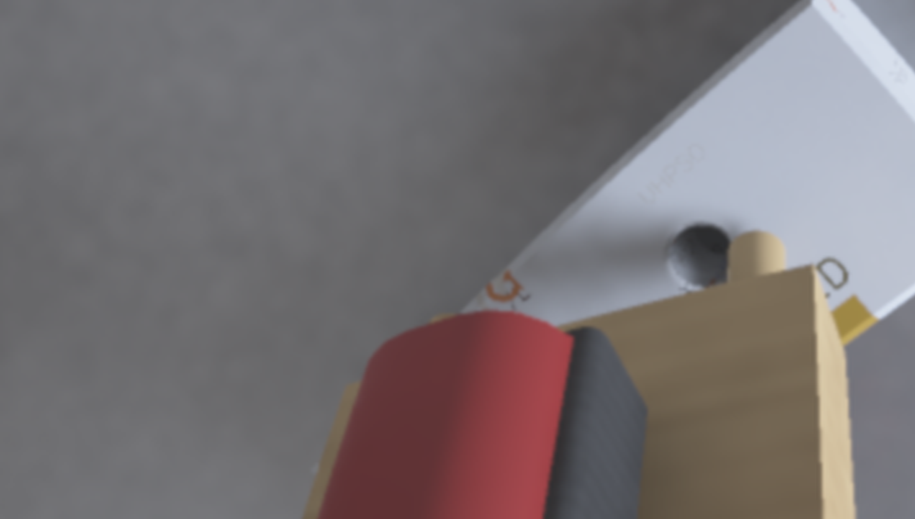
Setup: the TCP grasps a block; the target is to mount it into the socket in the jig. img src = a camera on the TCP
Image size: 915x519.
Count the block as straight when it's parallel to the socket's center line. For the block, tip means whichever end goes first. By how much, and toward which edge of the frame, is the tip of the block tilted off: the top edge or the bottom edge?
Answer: 19° toward the top edge
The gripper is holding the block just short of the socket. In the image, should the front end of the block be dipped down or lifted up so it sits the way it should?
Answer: down
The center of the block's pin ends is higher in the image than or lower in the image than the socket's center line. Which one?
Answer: Higher
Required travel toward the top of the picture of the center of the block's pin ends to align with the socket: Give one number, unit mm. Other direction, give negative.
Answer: -7.6
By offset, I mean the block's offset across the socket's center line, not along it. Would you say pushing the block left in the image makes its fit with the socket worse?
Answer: No
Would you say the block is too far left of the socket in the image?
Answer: No
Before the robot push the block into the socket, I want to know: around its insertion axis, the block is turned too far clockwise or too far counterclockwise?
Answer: Too far clockwise
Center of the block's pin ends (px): (597, 288)
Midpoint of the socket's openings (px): (588, 354)
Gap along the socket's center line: 1.7 mm
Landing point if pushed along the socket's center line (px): (602, 282)
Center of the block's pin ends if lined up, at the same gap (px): (583, 361)
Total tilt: 21 degrees
